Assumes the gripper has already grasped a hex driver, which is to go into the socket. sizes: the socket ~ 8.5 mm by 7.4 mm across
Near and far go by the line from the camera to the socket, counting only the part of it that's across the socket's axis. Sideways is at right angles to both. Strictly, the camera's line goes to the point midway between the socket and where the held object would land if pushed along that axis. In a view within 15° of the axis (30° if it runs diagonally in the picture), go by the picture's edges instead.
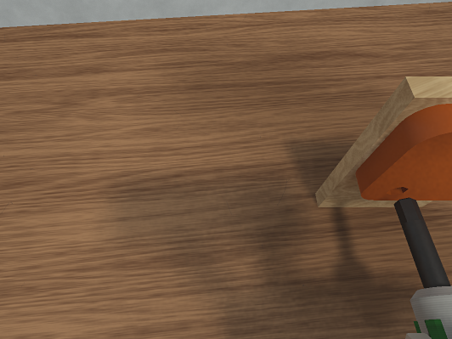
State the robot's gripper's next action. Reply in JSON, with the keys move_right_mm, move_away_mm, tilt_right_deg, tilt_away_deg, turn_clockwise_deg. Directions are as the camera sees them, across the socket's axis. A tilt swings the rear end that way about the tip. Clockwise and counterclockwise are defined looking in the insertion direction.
{"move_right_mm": -1.3, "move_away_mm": 1.0, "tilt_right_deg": -2, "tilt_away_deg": 1, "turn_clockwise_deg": 0}
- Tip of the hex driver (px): (404, 201)
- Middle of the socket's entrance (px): (397, 191)
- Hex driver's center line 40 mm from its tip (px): (443, 304)
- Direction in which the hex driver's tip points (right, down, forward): [-0.01, -0.87, 0.49]
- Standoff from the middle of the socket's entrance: 5.4 mm
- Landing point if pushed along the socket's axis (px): (400, 189)
